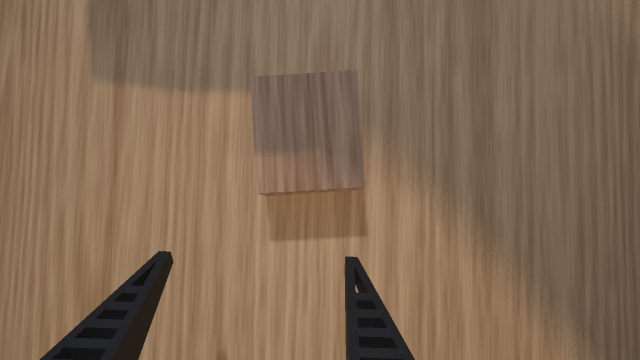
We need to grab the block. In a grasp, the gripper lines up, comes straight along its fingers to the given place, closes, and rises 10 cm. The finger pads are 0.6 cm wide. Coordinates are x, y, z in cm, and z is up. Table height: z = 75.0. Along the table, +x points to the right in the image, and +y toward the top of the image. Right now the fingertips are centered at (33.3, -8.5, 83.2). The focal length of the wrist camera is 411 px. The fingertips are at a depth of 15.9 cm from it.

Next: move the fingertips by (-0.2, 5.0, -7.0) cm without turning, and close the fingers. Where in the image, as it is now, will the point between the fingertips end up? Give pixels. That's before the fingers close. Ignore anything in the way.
(277, 154)

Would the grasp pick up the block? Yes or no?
No

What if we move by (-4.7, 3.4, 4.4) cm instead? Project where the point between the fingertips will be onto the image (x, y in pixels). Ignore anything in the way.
(71, 156)

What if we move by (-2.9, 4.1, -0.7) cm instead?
(191, 157)
